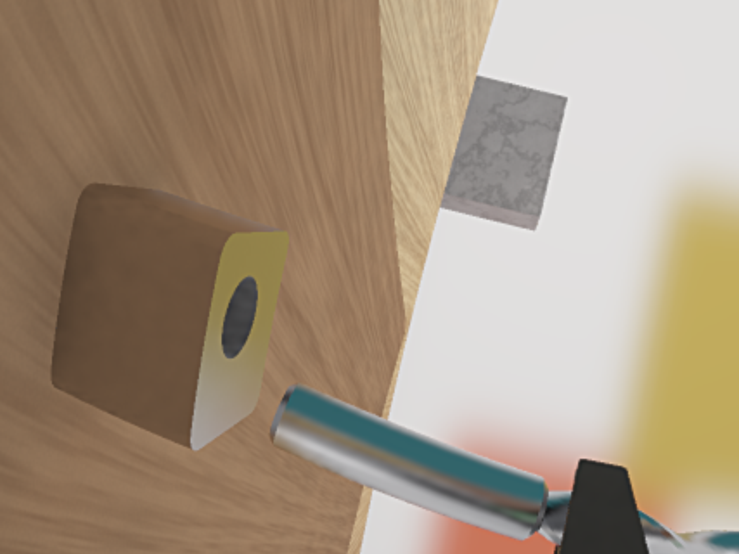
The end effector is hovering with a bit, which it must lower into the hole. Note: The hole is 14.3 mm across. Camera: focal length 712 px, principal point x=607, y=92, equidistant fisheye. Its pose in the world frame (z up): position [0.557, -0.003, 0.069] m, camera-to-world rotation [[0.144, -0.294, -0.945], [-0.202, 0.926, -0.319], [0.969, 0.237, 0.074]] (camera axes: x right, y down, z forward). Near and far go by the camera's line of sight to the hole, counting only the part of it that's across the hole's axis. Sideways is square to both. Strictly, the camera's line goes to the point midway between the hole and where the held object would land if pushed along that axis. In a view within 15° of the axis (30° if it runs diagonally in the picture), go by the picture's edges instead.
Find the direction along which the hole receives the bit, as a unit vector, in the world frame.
[0.00, 0.00, -1.00]
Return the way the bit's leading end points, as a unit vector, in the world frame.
[0.11, -0.15, -0.98]
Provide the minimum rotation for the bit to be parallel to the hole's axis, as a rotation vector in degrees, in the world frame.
[9, 6, 0]
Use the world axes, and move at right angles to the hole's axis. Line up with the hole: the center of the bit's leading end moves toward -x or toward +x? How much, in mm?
0.1 mm -x
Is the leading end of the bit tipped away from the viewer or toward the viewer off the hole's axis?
toward
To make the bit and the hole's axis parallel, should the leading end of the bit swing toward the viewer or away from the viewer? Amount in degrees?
8° away
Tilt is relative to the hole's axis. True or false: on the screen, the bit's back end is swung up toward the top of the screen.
False
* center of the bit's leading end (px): x=280, y=411
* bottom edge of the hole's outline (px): x=228, y=358
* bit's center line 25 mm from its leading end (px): x=424, y=472
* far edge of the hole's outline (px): x=252, y=324
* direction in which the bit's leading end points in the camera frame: [-0.91, -0.41, -0.13]
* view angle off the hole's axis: 70°
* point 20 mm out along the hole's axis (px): x=354, y=353
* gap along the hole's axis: 10.2 mm
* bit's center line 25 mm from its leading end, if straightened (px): x=430, y=454
